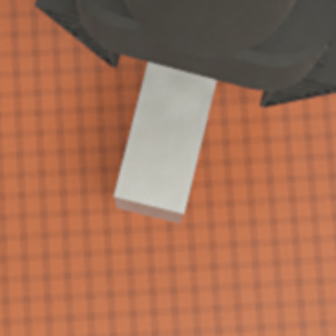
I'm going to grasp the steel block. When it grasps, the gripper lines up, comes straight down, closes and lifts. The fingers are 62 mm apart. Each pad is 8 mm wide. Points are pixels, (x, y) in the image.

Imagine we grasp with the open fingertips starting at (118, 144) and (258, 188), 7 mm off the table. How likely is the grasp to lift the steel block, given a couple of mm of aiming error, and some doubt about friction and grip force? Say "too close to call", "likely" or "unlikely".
likely
